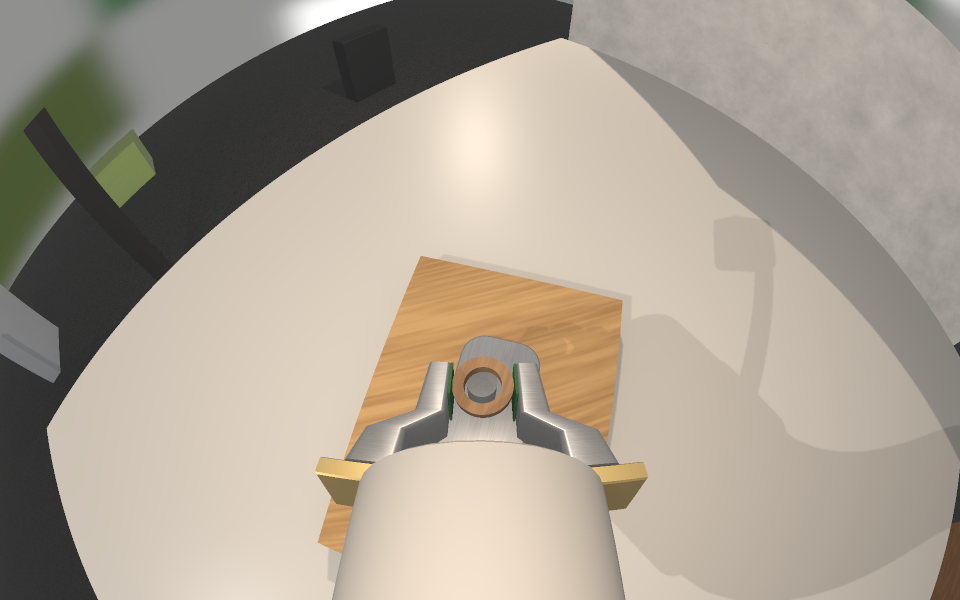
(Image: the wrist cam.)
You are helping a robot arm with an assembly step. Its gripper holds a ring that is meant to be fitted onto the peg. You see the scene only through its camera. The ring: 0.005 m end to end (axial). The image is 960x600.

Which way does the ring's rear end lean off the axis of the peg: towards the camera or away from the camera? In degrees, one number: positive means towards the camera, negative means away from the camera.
-2
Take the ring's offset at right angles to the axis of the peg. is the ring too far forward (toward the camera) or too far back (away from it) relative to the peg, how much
too far forward, 3.2 mm
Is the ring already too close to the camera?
Yes
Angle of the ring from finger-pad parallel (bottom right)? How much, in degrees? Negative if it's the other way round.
3
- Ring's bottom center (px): (483, 389)
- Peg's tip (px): (481, 381)
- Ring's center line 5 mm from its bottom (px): (482, 385)
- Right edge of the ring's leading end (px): (513, 388)
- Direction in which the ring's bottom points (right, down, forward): [0.05, 0.52, 0.85]
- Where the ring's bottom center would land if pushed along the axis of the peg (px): (483, 390)
